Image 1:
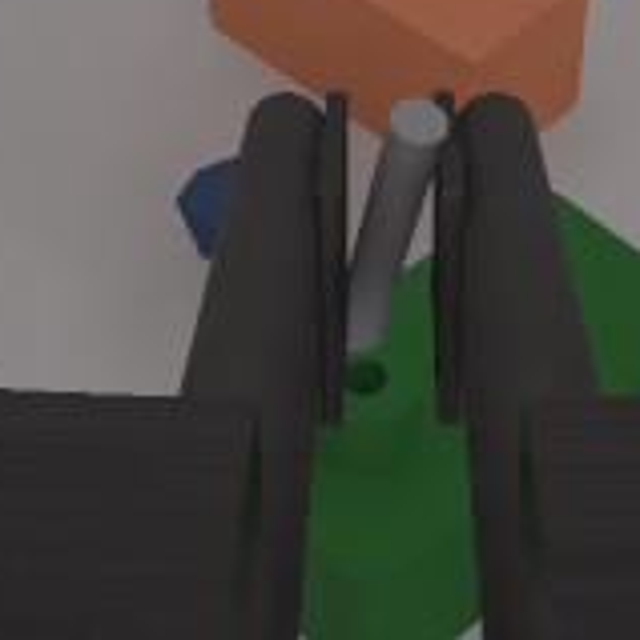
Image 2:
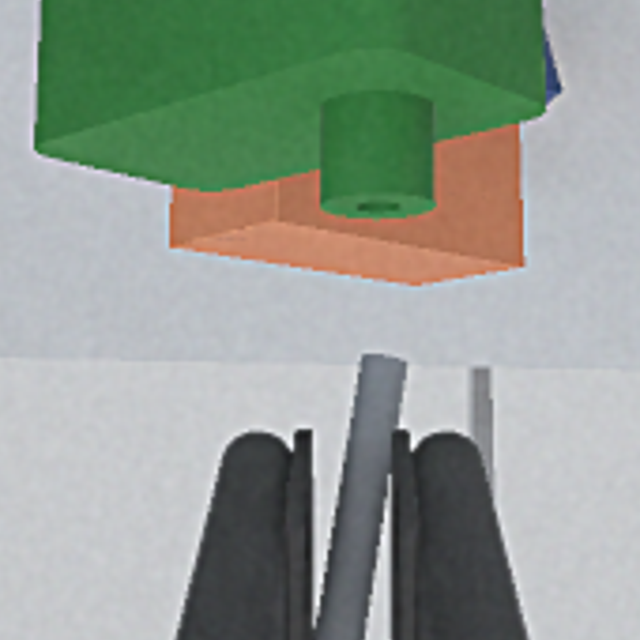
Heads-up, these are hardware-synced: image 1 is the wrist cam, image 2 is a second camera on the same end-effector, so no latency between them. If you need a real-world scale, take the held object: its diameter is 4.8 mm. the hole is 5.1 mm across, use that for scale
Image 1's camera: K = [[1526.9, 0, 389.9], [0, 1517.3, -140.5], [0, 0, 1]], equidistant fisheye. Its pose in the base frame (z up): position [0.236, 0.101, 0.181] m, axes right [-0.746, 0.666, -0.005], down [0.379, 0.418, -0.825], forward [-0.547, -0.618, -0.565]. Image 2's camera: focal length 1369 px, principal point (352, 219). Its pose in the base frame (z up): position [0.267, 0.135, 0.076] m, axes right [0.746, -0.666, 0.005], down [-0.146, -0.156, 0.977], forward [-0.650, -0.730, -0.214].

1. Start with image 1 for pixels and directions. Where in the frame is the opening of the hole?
(364, 376)
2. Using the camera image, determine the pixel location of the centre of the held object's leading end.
(356, 330)
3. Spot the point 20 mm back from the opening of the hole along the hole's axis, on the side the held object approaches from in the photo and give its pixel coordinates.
(361, 262)
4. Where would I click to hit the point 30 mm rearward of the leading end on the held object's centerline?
(410, 151)
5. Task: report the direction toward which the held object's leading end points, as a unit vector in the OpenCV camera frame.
[-0.17, 0.74, 0.65]
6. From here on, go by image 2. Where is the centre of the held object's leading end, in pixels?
(384, 360)
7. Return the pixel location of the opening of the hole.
(378, 206)
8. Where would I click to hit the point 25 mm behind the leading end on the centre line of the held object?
(343, 611)
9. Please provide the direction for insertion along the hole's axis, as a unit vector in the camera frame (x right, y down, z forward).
[-0.01, -0.98, 0.21]
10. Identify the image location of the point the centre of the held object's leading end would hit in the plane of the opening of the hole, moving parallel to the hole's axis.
(382, 191)
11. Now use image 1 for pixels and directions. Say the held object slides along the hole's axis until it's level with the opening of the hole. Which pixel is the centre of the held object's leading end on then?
(360, 429)
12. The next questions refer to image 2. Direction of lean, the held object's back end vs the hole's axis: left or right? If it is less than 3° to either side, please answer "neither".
left
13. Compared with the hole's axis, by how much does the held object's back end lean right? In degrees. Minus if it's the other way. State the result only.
-9.7
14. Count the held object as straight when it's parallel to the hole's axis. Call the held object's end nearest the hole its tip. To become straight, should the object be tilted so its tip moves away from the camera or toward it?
It should be tilted so its tip moves toward the camera.
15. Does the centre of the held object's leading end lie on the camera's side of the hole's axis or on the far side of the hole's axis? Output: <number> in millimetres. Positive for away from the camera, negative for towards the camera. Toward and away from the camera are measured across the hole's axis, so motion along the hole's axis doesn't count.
-7.2
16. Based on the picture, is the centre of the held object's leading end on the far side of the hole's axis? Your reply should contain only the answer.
no
